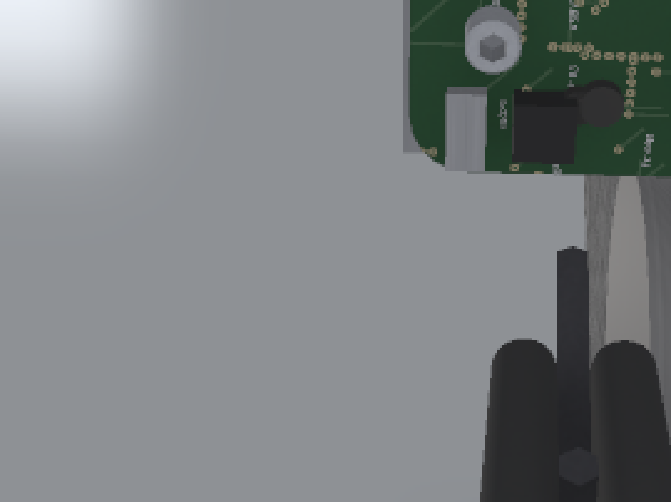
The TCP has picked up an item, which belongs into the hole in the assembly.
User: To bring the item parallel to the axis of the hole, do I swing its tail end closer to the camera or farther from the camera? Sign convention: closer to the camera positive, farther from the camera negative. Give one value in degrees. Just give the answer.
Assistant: 16

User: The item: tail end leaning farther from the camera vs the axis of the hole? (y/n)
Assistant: yes

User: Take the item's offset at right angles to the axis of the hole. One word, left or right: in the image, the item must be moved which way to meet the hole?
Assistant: left

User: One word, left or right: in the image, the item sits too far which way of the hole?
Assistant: right

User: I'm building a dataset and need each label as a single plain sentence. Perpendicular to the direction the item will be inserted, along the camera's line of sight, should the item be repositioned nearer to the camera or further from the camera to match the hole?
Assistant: It should be repositioned nearer to the camera.

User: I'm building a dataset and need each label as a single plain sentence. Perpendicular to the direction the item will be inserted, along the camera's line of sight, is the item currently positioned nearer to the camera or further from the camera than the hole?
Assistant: It is positioned further from the camera.

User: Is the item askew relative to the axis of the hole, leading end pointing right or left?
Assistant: right

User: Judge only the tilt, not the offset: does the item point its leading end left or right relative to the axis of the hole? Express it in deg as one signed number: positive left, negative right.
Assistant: -3
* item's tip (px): x=572, y=255
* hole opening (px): x=492, y=48
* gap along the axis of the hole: 35 mm
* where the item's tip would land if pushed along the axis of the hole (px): x=556, y=97
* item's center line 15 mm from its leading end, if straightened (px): x=581, y=347
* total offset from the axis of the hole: 10 mm
